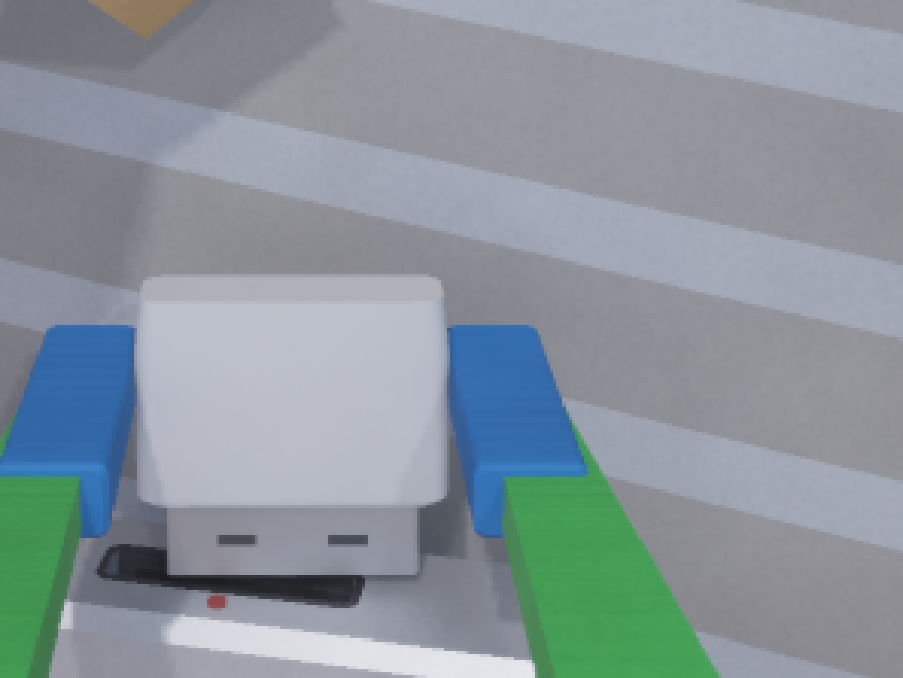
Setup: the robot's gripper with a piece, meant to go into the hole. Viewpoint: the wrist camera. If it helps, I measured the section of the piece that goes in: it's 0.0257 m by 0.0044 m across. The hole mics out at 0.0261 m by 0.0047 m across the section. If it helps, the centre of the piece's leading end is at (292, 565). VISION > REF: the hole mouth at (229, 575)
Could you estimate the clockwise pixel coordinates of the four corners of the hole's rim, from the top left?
(117, 548), (357, 577), (349, 604), (103, 573)
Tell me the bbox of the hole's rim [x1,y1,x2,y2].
[103, 548, 357, 604]
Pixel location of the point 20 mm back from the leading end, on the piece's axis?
(291, 384)
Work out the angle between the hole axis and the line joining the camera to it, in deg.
57
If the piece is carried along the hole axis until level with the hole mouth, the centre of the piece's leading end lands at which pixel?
(292, 575)
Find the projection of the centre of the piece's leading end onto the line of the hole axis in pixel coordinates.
(229, 565)
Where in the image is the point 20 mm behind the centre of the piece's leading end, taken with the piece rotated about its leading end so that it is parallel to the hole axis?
(291, 388)
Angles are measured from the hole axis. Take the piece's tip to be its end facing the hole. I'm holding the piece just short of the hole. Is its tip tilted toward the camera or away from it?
Toward the camera.
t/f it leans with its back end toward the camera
false
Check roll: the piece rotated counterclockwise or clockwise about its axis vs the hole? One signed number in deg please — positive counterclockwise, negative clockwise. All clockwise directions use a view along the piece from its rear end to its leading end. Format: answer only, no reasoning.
+13
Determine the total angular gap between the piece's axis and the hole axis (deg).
3
